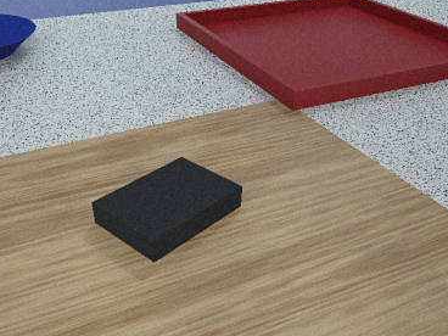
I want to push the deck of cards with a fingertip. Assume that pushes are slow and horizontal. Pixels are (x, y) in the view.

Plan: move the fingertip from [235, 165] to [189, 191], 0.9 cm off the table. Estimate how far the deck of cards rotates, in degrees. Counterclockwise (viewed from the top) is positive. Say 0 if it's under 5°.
0
